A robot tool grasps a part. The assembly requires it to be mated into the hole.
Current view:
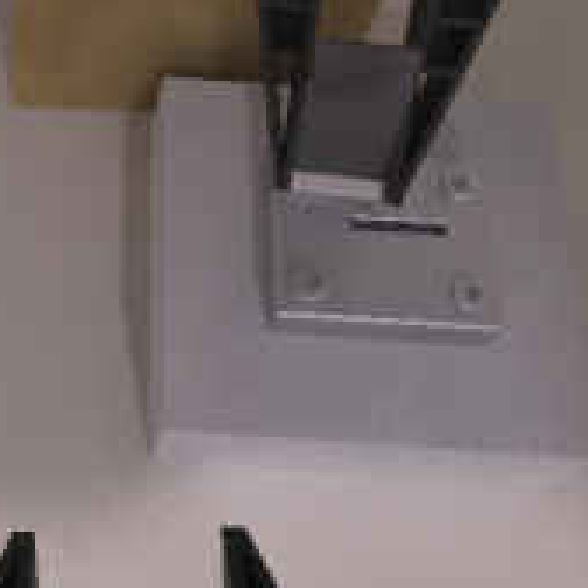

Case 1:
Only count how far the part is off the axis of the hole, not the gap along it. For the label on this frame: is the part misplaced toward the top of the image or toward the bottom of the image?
Top
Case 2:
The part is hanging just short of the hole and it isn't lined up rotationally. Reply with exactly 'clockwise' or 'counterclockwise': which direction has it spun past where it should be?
clockwise
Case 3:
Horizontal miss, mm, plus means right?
-12 mm
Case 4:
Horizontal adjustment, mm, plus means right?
12 mm
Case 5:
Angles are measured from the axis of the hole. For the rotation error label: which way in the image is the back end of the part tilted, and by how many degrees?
Left, 4.2°
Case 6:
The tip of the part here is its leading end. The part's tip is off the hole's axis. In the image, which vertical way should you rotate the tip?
Up
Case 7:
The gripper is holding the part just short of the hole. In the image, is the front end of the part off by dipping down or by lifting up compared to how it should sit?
down
